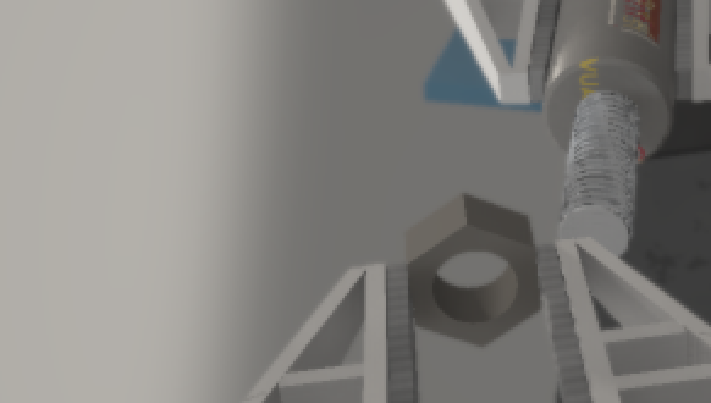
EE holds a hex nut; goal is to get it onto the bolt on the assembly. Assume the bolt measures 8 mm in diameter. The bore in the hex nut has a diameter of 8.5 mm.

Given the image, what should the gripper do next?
Swing the hex nut's back end 10.6° left and 8.9° away from the camera, pivoting on its leading end. Shift the hex nut 13 mm right and 2 mm towards the camera. Then slide it straight on.
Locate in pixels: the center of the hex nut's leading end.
(470, 253)
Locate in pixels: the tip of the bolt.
(594, 236)
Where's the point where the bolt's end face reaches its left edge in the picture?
(558, 230)
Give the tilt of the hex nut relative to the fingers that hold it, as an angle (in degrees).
0.0°
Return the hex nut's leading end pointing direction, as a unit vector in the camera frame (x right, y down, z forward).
[-0.13, -0.50, 0.85]
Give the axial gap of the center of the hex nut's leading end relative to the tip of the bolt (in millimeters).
4 mm
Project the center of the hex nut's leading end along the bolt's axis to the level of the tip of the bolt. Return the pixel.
(475, 232)
